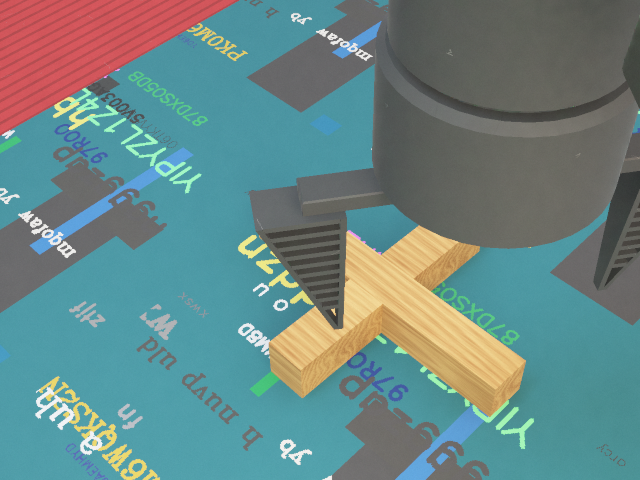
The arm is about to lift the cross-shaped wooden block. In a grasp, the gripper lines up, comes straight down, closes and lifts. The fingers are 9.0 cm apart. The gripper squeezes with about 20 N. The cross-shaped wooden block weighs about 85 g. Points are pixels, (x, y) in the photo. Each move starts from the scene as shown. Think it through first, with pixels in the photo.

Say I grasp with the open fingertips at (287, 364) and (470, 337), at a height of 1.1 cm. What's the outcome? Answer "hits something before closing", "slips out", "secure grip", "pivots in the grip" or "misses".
Way in: a finger hits the cross-shaped wooden block at (281, 354).
Answer: hits something before closing

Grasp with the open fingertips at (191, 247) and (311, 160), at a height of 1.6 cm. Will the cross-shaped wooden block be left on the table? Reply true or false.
Way in: clear.
Between the pads: nothing. They close 0.8 cm to the side of it.
Answer: true
